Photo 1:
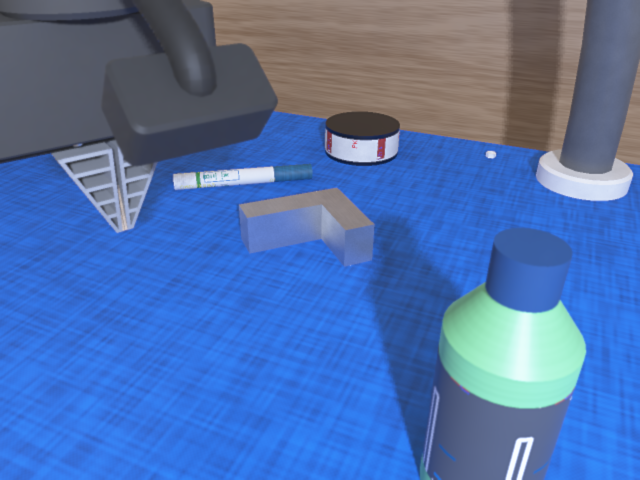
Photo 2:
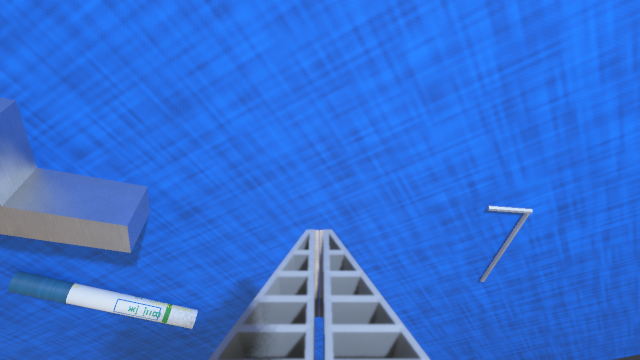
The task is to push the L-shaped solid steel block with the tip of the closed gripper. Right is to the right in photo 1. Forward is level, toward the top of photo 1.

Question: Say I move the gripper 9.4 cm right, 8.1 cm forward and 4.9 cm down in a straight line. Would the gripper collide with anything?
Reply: No.
